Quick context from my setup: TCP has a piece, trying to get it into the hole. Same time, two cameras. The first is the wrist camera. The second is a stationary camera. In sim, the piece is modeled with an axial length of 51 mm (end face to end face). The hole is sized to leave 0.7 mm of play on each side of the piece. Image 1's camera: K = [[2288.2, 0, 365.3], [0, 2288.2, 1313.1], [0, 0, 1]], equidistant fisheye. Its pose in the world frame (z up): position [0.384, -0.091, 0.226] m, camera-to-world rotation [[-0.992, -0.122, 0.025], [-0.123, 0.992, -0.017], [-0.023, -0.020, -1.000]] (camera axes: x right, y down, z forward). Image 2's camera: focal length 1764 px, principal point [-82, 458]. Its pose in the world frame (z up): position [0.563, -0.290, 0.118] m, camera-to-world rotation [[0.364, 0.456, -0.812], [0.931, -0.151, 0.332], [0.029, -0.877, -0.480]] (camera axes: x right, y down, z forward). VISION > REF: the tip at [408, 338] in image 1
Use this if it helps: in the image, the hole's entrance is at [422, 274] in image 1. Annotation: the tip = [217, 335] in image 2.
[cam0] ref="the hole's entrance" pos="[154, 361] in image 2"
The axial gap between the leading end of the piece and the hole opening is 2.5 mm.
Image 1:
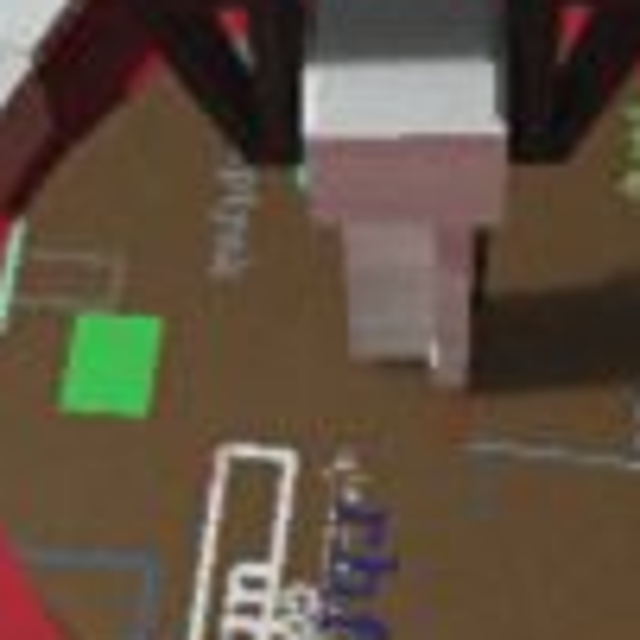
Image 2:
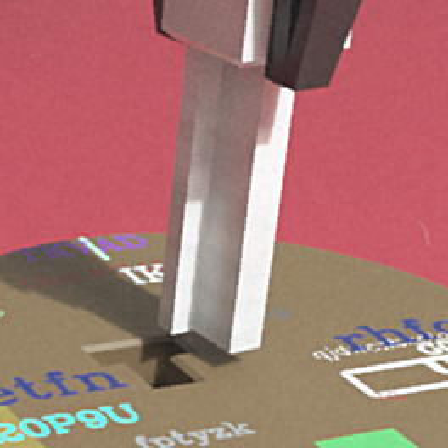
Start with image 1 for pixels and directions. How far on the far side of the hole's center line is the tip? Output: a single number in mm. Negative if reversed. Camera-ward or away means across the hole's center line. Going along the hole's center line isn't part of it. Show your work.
Image 1: tip at [408, 338], hole at [422, 274]
Image 2: tip at [217, 335], hole at [154, 361]
Let g be the gap along the axis, d the offset away from image 1's camera, and s the offset to the right in image 1
s ≈ -1.3 mm
In image 1 it looks -6.1 mm out along the axis: 0.46 g + 0.89 d + 0.01 s = -6.1
In image 2 it looks 3.9 mm out along the axis: 0.91 g - 0.26 d + 0.34 s = 3.9
Solving: g = 2.5 mm, d = -8.1 mm
=> -8.1
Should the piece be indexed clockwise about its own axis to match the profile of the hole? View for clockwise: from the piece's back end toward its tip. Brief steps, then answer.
Across its tip, its midline runs from [352, 339] to [464, 338]
Matched to the hole, that would run from [352, 332] to [464, 344]
So it's rolled about 7° anticlockwise
=> Yes
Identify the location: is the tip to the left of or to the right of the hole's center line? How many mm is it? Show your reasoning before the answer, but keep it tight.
Tip at [408, 338], hole at [422, 274]
Gap along the axis ≈ 2.5 mm
Pushed straight in, it lands at [408, 349]
Its miss has a component of 14.3 px to the left
Scale that way ≈ 10.66 px/mm
Offset = 14.3 / 10.66 = 1.3 mm
=> 1.3 mm left
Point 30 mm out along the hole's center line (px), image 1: [422, 116]
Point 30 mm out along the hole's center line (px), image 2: [179, 119]
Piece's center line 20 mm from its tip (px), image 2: [236, 177]
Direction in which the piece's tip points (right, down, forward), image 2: [-0.03, 0.88, 0.48]
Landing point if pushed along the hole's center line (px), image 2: [215, 354]
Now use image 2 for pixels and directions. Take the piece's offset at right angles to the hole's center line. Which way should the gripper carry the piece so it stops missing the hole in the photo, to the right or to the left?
It should carry it to the left.
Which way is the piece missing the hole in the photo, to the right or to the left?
It's missing it to the right.
